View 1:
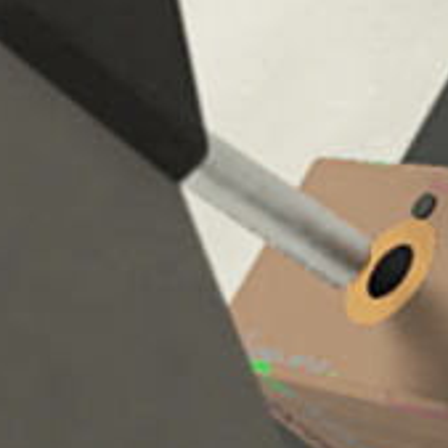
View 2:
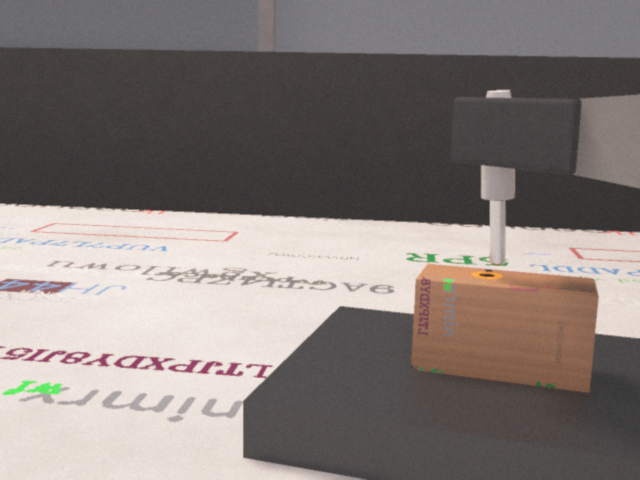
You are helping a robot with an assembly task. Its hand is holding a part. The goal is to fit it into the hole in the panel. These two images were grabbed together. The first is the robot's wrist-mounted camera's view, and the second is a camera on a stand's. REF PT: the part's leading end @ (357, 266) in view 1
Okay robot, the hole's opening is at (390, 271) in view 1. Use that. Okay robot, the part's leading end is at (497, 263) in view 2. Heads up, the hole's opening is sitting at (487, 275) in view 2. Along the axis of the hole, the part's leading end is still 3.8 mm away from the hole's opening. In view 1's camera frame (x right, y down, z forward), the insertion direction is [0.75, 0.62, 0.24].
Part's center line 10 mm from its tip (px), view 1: (237, 186)
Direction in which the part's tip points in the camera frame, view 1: [0.80, 0.56, 0.21]
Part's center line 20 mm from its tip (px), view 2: (497, 189)
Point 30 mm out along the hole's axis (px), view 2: (494, 164)
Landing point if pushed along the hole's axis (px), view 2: (496, 277)
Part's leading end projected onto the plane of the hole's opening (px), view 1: (398, 299)
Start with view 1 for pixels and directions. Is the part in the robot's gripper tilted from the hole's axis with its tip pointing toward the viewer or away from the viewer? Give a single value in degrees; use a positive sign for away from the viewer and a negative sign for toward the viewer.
-2.0
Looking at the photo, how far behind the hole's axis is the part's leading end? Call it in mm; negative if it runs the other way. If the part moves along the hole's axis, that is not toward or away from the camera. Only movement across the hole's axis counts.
-3
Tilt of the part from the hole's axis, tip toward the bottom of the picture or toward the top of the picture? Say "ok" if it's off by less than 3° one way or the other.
Up
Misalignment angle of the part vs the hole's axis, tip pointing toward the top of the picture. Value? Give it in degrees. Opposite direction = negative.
4.6
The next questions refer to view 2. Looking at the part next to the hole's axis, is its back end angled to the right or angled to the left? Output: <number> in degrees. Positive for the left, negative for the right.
3.4
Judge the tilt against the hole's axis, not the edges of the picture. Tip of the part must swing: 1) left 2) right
1
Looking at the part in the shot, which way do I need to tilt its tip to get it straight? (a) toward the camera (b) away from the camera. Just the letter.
a
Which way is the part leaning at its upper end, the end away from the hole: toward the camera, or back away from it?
Toward the camera
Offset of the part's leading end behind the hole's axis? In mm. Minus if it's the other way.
-2
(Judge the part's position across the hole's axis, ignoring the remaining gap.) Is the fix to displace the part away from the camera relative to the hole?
Yes
